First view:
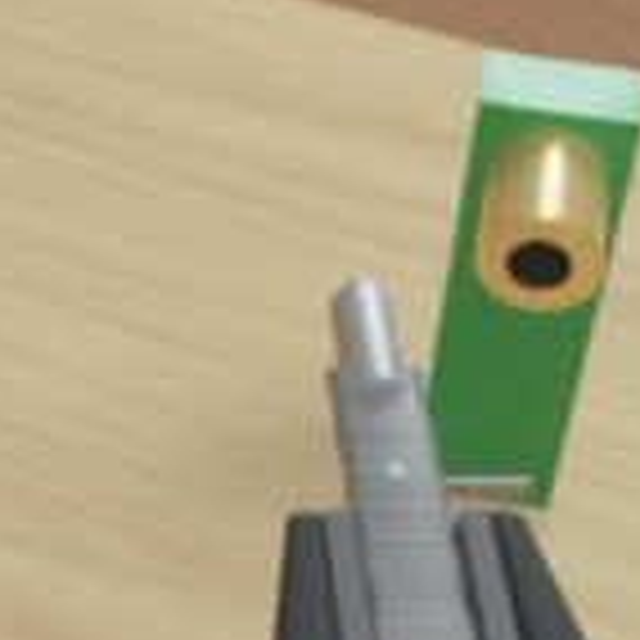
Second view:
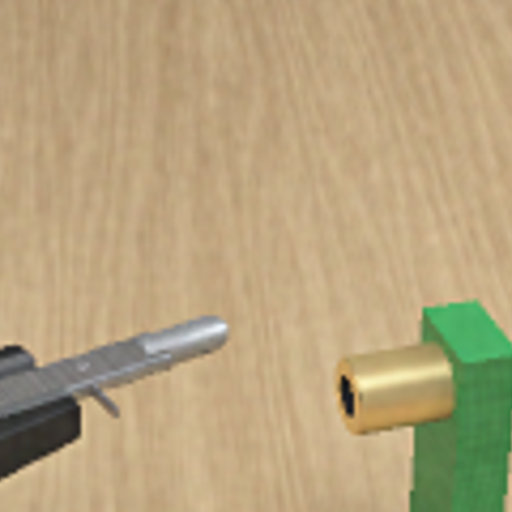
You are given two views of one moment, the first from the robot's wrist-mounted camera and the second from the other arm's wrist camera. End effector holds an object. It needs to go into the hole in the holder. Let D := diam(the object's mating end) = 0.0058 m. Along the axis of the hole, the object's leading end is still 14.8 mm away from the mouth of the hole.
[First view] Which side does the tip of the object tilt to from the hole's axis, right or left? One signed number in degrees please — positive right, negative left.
-15
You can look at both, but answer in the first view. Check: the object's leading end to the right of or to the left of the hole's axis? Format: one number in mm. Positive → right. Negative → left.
-16.5
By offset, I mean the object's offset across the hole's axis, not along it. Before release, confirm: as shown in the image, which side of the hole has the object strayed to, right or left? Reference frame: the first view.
Left
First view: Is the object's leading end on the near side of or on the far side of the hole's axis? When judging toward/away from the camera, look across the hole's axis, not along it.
near side
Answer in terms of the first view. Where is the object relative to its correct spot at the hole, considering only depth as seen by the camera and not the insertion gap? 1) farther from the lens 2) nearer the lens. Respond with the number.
2
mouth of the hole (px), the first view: (538, 265)
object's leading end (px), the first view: (357, 294)
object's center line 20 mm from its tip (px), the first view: (386, 449)
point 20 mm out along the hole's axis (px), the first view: (525, 400)
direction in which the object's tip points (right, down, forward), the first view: [0.00, -0.65, 0.76]
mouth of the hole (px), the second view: (347, 396)
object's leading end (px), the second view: (222, 329)
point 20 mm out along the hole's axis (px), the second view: (220, 419)
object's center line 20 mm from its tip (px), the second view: (106, 367)
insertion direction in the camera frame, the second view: [0.92, -0.16, 0.35]
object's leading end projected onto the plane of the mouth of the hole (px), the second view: (312, 315)
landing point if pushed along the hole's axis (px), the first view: (377, 200)
